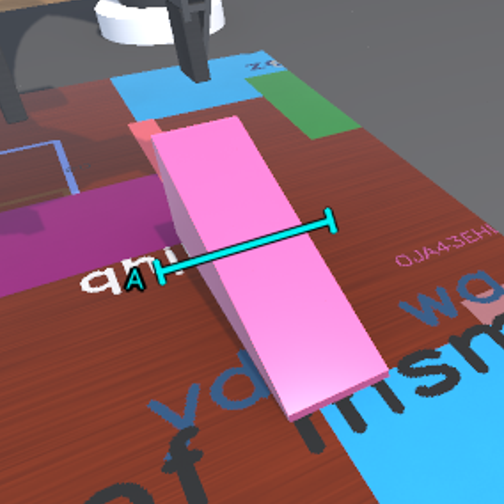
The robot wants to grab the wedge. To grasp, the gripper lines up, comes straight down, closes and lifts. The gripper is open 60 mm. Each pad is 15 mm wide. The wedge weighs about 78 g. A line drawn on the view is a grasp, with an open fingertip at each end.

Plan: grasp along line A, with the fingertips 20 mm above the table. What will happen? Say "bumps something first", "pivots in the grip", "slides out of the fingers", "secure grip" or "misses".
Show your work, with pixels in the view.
Open fingertips: [159, 272] and [330, 220]
Way in: clear.
The fingers overlap it by 8 mm from their tips.
Width at the pads: 32 mm
Once gripped, the pads press on it head-on.
Weight: about 78 g
Center of mass: [244, 238], 12 mm horizontally from the middle of where it's gripped
The pads can hold that.
Answer: secure grip
